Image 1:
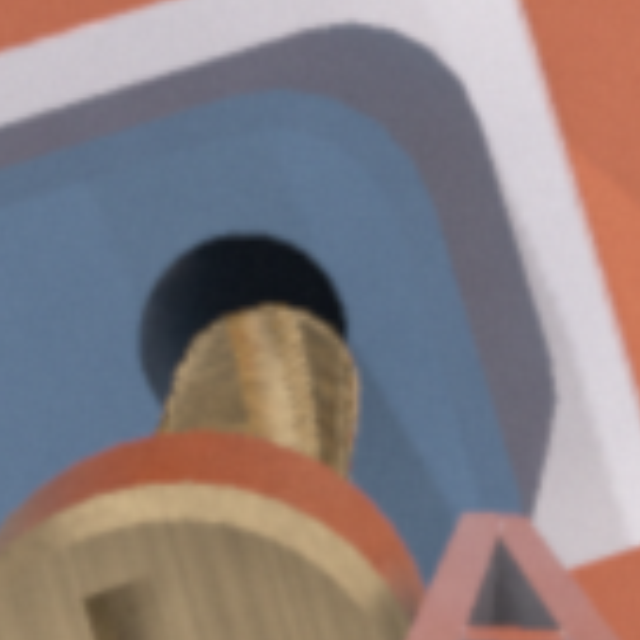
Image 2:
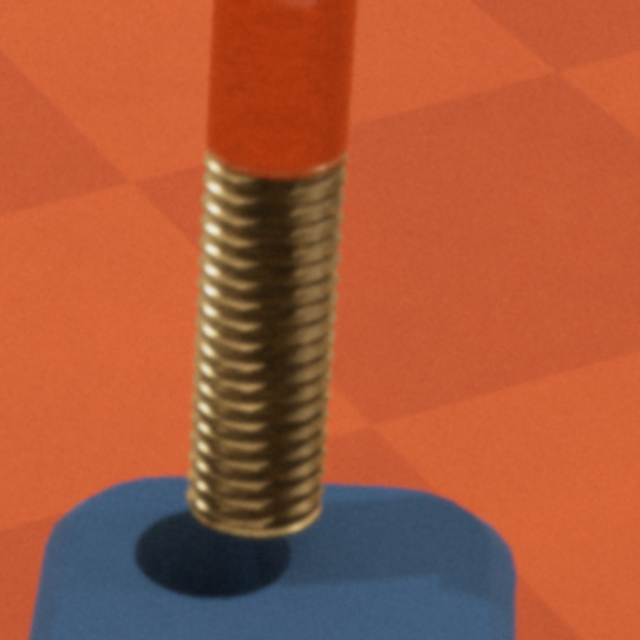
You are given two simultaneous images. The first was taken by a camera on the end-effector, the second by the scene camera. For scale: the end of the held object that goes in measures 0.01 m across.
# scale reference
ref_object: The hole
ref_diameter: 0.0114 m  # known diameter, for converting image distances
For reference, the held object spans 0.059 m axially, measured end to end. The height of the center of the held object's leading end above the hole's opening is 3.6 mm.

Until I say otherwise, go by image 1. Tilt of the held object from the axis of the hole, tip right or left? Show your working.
Tip at (267, 398)
30 mm back along its center line: (226, 548)
If it were straight, that would be at (173, 548)
The difference has a component of 52.7 px right
At about 22.77 px/mm, that's 52.7 / 22.77 = 2.3 mm
Its rear end leans asin(2.3 / 30) = 4° that way, so its tip points left
So: Left

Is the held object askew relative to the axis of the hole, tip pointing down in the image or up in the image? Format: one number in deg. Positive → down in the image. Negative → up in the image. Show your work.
Tip at (267, 398)
30 mm back along its center line: (226, 548)
If it were straight, that would be at (173, 548)
The difference has a component of 0.6 px down in the image
At about 23.15 px/mm, that's 0.6 / 23.15 = 0.0 mm
Its rear end leans asin(0.0 / 30) = 0° that way
So: 0

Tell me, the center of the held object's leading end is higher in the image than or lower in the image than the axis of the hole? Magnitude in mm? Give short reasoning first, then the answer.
Tip at (267, 398), hole at (243, 338)
Gap along the axis ≈ 3.6 mm
Pushed straight in, it lands at (276, 383)
Its miss has a component of 46.1 px down in the image
Scale that way ≈ 18.67 px/mm
Offset = 46.1 / 18.67 = 2.5 mm
So: Lower, 2.5 mm
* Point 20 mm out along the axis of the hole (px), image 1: (183, 421)
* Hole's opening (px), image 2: (212, 553)
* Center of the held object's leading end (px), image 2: (254, 507)
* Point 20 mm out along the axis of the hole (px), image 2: (217, 323)
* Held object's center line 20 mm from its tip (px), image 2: (269, 264)
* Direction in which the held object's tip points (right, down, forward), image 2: [0.03, 0.85, 0.53]
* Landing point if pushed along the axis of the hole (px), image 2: (253, 547)
